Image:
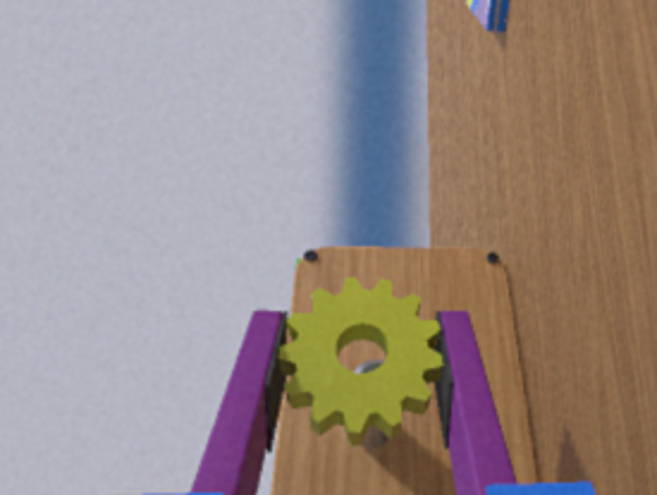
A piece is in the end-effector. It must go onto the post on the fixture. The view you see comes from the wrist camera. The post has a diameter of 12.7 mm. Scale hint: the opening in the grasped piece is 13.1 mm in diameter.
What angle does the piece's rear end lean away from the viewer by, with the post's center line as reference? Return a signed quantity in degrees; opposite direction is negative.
0
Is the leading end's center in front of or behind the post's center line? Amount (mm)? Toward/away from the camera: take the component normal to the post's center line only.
behind, 0.7 mm
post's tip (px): (376, 378)
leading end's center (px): (361, 363)
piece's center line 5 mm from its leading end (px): (362, 355)
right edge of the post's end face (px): (392, 379)
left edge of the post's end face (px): (359, 378)
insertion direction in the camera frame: [-0.10, 0.65, 0.76]
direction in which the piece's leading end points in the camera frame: [-0.10, 0.65, 0.76]
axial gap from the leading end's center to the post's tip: 7.9 mm
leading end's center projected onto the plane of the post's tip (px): (361, 376)
